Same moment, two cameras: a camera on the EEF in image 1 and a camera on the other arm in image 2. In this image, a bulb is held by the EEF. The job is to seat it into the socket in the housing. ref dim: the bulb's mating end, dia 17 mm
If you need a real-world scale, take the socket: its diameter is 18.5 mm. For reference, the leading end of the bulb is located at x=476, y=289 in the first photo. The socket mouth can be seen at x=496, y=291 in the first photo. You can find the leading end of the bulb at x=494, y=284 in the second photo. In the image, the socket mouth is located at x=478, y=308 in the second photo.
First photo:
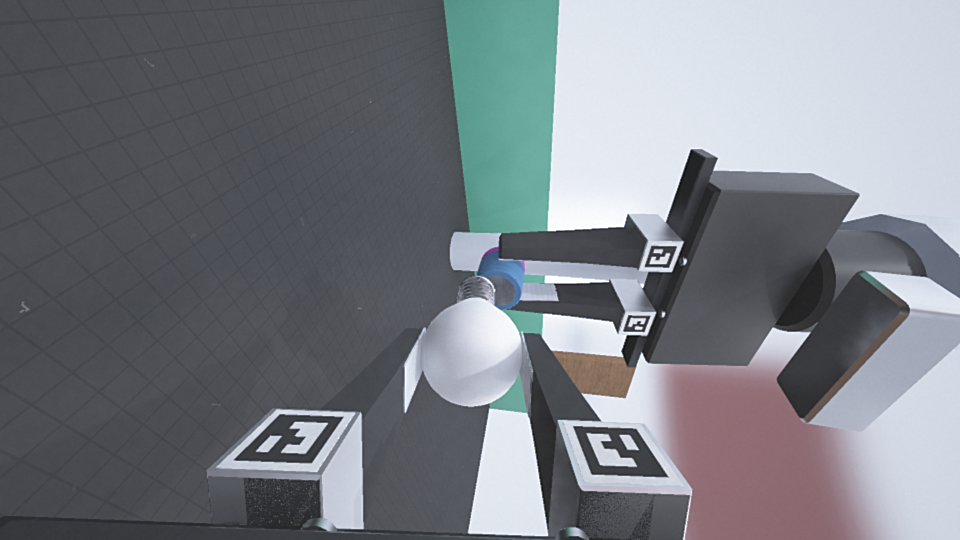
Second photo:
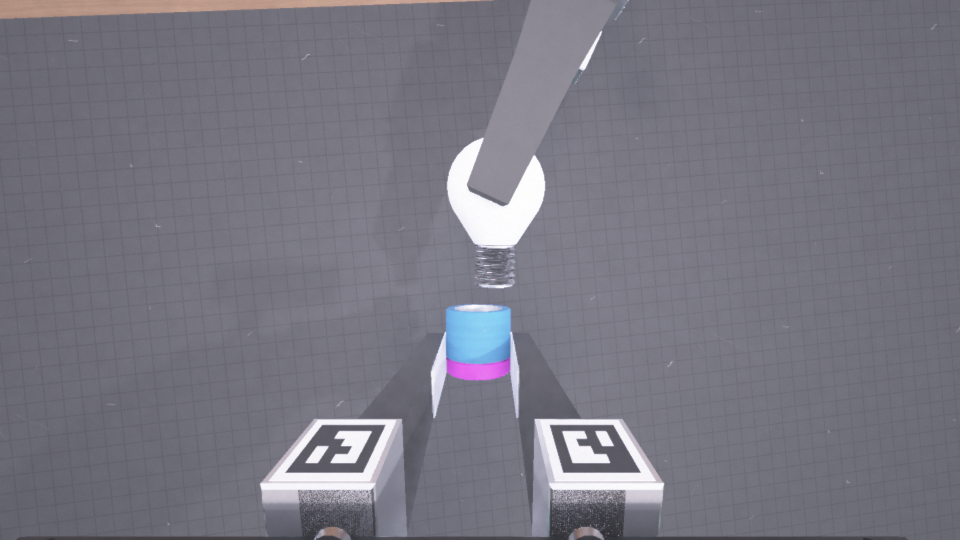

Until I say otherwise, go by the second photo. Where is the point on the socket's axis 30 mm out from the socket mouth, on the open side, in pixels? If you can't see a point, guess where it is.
x=478, y=230
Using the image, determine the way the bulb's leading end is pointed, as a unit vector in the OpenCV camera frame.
[-0.01, 0.99, 0.15]
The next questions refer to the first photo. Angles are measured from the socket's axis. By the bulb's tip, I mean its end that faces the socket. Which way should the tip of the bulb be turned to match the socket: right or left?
Right
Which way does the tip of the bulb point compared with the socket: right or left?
Left
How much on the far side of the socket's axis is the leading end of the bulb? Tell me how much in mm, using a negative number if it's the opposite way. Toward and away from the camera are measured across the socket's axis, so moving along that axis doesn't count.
-4.8
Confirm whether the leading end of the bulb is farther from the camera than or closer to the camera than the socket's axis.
Closer
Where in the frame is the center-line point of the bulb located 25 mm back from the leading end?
x=474, y=326
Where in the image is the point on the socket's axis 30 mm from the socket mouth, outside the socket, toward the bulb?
x=487, y=333
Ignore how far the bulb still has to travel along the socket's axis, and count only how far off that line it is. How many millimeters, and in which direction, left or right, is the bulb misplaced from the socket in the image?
9.7 mm, left
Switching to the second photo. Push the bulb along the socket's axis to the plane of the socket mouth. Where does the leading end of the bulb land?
x=494, y=305
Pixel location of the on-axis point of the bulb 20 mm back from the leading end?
x=495, y=235
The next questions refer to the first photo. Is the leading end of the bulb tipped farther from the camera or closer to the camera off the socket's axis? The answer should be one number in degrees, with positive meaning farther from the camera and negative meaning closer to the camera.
2
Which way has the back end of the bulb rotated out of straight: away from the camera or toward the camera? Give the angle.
Toward the camera, 2°
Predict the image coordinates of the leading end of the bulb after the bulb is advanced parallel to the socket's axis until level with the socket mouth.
x=480, y=278
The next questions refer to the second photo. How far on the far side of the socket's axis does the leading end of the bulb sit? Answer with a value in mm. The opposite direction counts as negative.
8.6
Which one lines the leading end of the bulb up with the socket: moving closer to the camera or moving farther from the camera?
Closer
